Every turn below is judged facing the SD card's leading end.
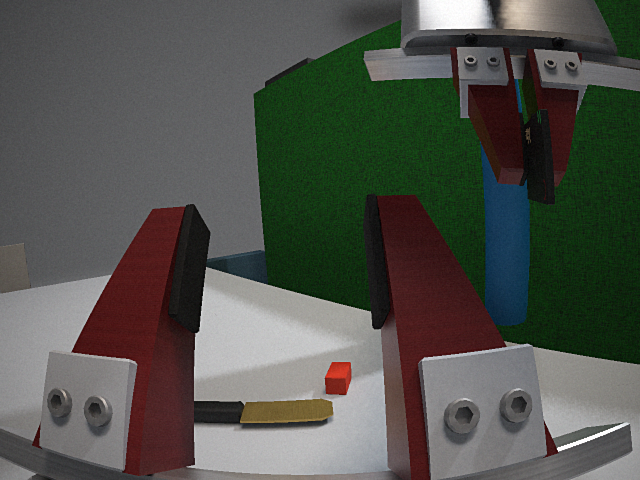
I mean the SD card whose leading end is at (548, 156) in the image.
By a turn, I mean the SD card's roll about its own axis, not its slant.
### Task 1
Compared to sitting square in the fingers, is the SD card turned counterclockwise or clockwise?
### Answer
counterclockwise
